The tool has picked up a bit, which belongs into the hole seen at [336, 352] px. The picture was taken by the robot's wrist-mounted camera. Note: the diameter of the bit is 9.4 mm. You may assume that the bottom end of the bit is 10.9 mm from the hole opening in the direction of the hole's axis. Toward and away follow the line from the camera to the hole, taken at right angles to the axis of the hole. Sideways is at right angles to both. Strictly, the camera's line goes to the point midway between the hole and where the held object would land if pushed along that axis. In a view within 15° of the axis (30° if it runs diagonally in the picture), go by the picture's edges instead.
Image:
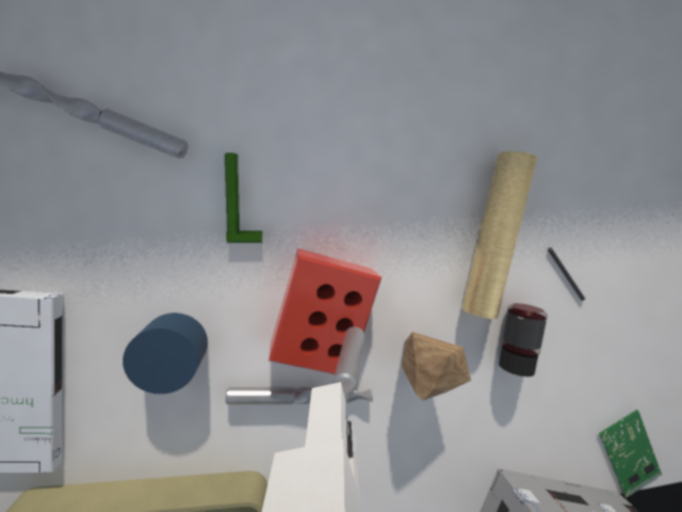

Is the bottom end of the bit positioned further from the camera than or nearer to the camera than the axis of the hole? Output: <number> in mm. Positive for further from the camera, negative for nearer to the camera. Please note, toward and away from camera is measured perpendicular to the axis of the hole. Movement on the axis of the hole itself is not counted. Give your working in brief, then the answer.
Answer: Leading end at (355, 334), hole at (336, 352)
Gap along the axis ≈ 10.9 mm
Pushed straight in, it lands at (351, 326)
Its miss has a component of 18.3 px nearer to the camera
Scale that way ≈ 1.78 px/mm
Offset = 18.3 / 1.78 = 10.3 mm
Answer: -10.3
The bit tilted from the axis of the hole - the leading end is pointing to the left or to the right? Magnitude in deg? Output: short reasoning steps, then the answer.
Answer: Leading end at (355, 334)
30 mm back along its center line: (347, 372)
If it were straight, that would be at (369, 364)
The difference has a component of 24.0 px to the left
At about 2.48 px/mm, that's 24.0 / 2.48 = 9.7 mm
Its rear end leans asin(9.7 / 30) = 19° that way, so its leading end points to the right
Answer: 19° right
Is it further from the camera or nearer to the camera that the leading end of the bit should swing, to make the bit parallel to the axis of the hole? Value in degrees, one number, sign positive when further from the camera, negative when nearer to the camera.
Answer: +1
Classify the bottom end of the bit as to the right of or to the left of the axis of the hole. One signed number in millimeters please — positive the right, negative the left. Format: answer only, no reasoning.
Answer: +11.9
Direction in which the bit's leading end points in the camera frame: [0.15, -0.30, 0.94]
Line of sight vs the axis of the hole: 27°
